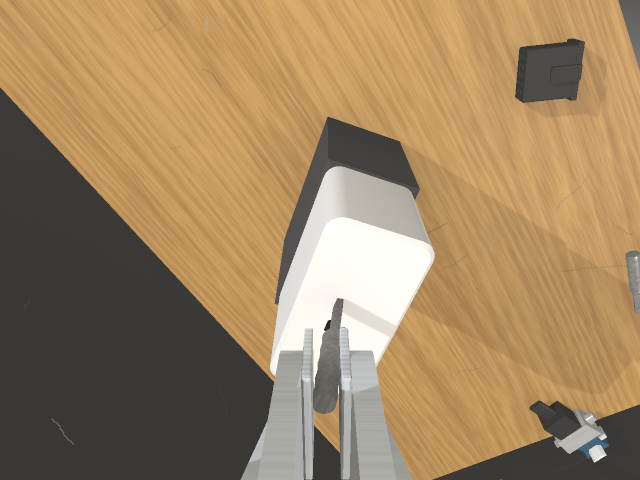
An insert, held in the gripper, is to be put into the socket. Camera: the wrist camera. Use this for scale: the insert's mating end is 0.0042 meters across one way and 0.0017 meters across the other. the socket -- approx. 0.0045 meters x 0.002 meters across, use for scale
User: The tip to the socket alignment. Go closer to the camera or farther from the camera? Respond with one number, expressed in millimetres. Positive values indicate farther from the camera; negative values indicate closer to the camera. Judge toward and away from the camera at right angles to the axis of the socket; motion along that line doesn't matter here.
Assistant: 7

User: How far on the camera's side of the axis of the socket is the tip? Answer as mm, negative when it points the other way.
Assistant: 7

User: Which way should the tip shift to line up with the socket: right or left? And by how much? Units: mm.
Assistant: left, 2 mm

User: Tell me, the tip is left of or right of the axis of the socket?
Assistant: right

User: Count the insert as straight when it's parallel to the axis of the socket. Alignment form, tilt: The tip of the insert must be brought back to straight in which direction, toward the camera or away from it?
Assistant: The tip must be brought back 1.9° toward the camera.

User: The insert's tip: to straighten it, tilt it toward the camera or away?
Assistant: Toward, by 1.9°.
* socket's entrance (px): (329,326)
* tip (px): (338,303)
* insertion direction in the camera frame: [0.01, -0.49, 0.87]

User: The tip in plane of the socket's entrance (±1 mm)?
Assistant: yes
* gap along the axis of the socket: 0 mm
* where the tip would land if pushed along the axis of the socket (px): (338,303)
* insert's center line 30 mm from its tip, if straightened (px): (341,392)
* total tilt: 6.3 degrees
